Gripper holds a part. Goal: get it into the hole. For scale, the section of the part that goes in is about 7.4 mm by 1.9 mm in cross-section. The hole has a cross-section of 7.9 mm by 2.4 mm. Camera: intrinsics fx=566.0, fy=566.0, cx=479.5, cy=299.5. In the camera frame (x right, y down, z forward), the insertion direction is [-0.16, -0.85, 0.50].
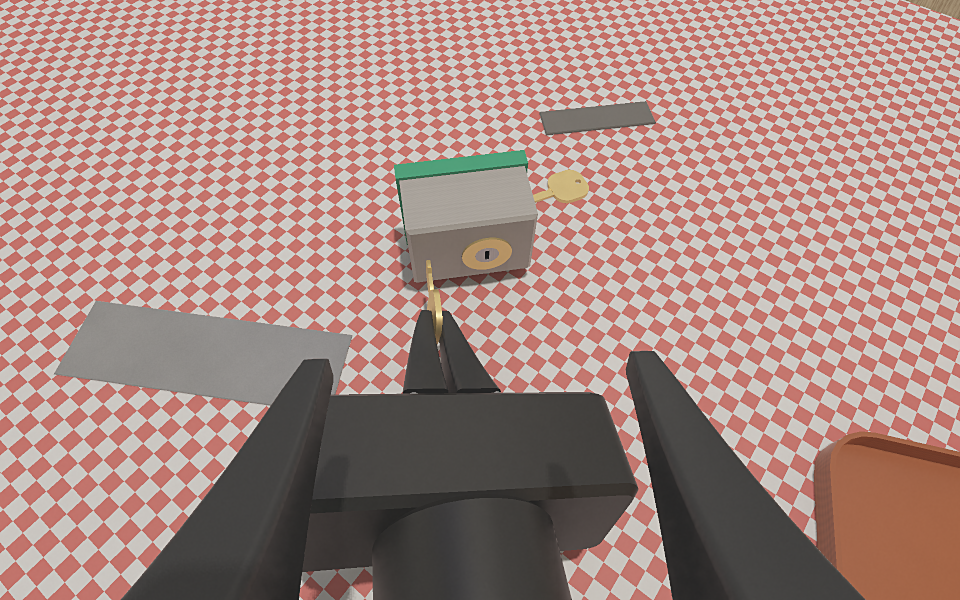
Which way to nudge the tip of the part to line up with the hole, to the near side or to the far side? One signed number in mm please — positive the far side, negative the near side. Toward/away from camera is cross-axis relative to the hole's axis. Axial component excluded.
+10.8
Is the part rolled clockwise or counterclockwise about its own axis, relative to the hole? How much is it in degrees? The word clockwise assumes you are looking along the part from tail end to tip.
Can't tell exactly from this view: somewhere between 39° clockwise and 8° clockwise. A closer look or another angle would help.
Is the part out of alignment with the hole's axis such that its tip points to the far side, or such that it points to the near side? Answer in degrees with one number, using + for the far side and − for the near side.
0
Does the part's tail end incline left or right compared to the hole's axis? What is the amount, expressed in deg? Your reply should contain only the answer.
left, 1°
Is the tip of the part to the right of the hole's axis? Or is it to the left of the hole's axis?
left
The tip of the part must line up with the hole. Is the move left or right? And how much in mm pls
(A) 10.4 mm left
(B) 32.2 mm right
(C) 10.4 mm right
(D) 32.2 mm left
B
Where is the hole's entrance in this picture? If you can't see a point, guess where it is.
[487, 255]
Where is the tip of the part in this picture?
[428, 261]
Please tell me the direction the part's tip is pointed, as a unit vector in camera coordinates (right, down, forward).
[-0.14, -0.85, 0.51]
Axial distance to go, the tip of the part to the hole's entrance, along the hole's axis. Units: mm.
4.6 mm
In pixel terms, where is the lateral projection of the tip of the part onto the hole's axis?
[488, 261]
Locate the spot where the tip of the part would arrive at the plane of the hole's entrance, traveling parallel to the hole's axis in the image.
[427, 253]
